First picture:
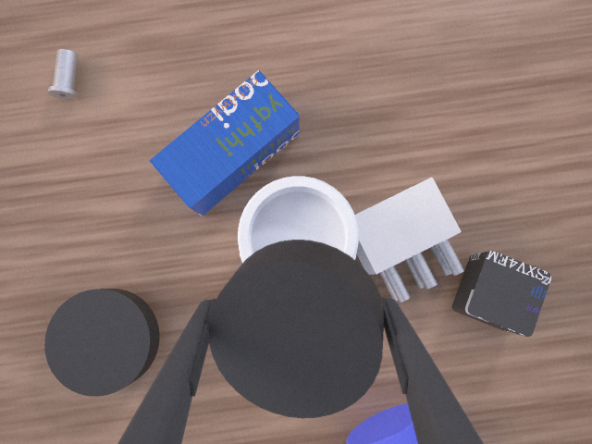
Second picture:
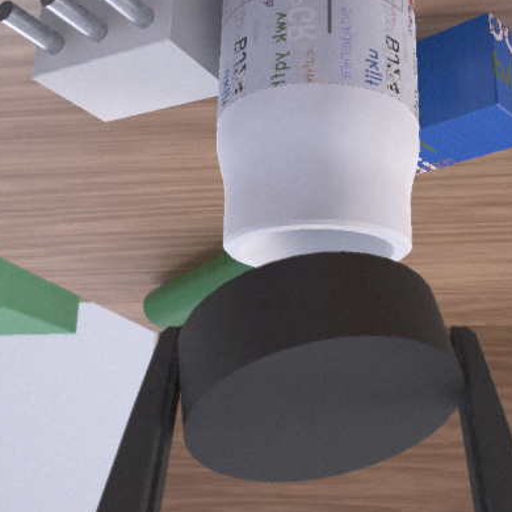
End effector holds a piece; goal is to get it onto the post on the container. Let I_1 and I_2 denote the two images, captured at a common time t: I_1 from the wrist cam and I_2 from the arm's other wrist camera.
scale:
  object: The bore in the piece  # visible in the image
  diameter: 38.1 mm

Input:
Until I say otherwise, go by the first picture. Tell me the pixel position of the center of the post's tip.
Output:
[298, 235]

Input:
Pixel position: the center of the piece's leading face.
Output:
[303, 314]

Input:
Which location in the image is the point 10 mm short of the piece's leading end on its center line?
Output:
[296, 333]

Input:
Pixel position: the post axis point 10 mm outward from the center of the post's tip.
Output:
[298, 232]

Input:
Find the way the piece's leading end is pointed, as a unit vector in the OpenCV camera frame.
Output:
[0.19, -0.31, 0.93]

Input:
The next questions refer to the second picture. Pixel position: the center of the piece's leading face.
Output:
[309, 336]

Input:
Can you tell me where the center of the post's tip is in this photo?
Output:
[317, 252]

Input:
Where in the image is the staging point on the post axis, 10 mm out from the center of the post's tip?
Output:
[317, 301]

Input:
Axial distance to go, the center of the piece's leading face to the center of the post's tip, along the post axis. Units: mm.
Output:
20 mm

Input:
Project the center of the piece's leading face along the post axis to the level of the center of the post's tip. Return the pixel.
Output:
[310, 215]

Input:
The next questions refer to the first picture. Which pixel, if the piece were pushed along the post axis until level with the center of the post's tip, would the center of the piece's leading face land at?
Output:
[302, 309]

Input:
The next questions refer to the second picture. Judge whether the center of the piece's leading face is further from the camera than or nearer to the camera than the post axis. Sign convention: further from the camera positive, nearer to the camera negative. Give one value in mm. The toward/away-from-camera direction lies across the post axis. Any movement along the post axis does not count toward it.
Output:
-23

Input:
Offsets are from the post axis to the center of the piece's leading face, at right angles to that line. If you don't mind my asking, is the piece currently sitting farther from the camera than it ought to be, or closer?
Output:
closer

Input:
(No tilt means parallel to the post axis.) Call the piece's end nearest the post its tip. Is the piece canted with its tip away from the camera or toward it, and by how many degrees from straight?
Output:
Tip away from the camera, 25°

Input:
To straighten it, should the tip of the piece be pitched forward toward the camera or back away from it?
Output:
The tip should be pitched forward toward the camera.

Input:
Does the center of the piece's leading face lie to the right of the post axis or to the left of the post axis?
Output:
left

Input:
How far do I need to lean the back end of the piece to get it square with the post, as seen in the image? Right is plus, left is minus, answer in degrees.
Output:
-11°

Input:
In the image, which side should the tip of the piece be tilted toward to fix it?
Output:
Right

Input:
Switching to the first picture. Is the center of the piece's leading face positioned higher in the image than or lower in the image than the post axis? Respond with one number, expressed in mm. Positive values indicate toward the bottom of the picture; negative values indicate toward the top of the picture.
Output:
23

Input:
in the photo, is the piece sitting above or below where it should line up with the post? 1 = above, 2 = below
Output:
2
